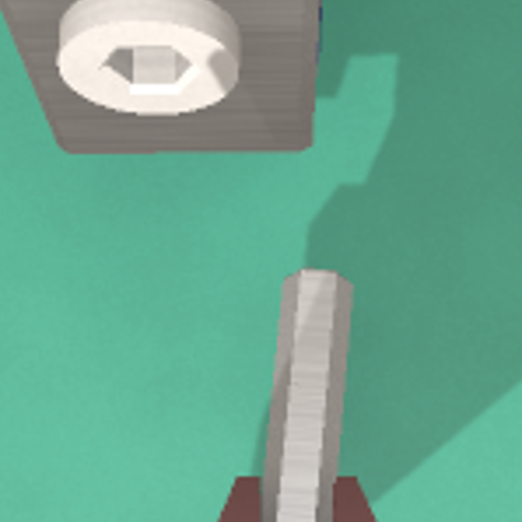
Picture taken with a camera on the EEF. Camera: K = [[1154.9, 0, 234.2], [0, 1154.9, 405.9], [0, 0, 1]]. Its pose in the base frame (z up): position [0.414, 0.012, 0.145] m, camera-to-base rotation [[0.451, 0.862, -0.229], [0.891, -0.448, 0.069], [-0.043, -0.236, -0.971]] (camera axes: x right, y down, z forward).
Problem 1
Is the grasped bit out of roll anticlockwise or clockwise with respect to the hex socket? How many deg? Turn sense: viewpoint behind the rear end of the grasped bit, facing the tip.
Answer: 0°
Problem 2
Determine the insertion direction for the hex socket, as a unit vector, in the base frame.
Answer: [-0.89, 0.47, 0.00]
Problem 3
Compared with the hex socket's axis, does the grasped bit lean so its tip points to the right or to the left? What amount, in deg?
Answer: Right, 5°
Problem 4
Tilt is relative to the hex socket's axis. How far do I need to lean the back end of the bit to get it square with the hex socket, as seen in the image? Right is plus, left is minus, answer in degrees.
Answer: 5°
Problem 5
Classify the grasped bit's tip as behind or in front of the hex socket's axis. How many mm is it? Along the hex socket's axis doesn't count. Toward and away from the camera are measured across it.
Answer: Behind, 28.3 mm
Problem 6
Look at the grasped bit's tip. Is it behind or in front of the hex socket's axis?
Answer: Behind
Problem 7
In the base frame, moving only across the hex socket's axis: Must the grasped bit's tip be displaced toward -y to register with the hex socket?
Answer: Yes
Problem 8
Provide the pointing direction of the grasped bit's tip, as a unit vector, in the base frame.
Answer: [-0.84, 0.54, 0.00]
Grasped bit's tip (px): [318, 278]
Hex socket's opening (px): [148, 71]
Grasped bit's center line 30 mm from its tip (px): [296, 513]
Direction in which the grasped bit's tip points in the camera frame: [0.10, -0.97, 0.23]
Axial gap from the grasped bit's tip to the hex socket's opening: 12.5 mm
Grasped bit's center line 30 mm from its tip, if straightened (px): [319, 514]
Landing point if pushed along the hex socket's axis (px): [318, 186]
